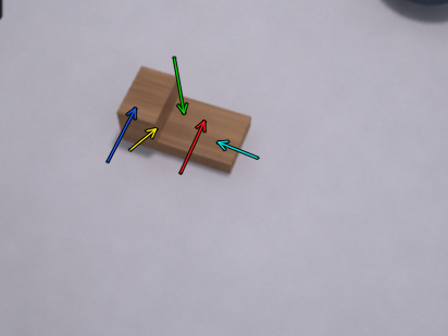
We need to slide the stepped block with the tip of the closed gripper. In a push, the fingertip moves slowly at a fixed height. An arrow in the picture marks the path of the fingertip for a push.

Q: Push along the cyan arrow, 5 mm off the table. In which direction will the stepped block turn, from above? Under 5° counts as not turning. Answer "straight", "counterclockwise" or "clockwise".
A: straight

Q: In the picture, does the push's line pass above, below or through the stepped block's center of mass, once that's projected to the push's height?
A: Through it

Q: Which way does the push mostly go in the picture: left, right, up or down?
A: left
